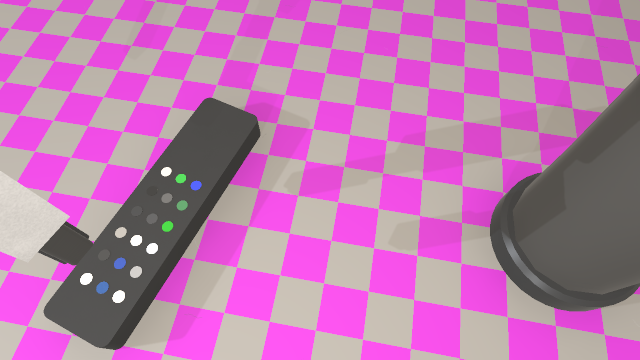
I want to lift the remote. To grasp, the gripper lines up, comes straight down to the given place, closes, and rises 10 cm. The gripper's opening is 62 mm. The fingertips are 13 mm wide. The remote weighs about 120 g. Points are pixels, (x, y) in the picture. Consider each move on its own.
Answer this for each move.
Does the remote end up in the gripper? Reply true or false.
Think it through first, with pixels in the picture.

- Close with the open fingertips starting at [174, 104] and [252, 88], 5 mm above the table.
Way in: clear.
Between the pads: nothing. They close 5 mm to the side of it.
Answer: false

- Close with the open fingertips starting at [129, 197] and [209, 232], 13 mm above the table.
Way in: clear.
The fingers overlap it by 6 mm from their tips.
Width at the pads: 46 mm
Once gripped, the pads press on it head-on.
Weight: about 120 g
Center of mass: [168, 208], 5 mm horizontally from the middle of where it's gripped
The pads can hold that.
Answer: true

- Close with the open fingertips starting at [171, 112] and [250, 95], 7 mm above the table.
Way in: clear.
The fingers overlap it by 11 mm from their tips.
They only catch its edge, so the first finger pushes it aside.
Answer: false

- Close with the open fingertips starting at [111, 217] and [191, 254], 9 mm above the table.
Way in: clear.
The fingers overlap it by 10 mm from their tips.
Width at the pads: 46 mm
Once gripped, the pads press on it head-on.
Weight: about 120 g
Center of mass: [168, 208], 21 mm horizontally from the middle of where it's gripped
The pads can hold that.
Answer: true

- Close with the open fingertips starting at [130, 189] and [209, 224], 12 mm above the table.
Way in: clear.
The fingers overlap it by 7 mm from their tips.
Width at the pads: 46 mm
Once gripped, the pads press on it head-on.
Weight: about 120 g
Center of mass: [168, 208], 2 mm horizontally from the middle of where it's gripped
The pads can hold that.
Answer: true

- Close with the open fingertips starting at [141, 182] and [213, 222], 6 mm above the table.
Way in: clear.
The fingers overlap it by 12 mm from their tips.
Width at the pads: 46 mm
Once gripped, the pads press on it head-on.
Weight: about 120 g
Center of mass: [168, 208], 7 mm horizontally from the middle of where it's gripped
The pads can hold that.
Answer: true

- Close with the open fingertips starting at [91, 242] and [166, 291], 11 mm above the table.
Way in: clear.
The fingers overlap it by 8 mm from their tips.
Width at the pads: 46 mm
Once gripped, the pads press on it about 5° from head-on.
Weight: about 120 g
Center of mass: [168, 208], 43 mm horizontally from the middle of where it's gripped
The pads can hold that.
Answer: true

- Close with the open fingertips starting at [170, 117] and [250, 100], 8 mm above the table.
Way in: clear.
The fingers overlap it by 10 mm from their tips.
They meet a corner or a slope.
That's too steep for friction to hold.
Answer: false
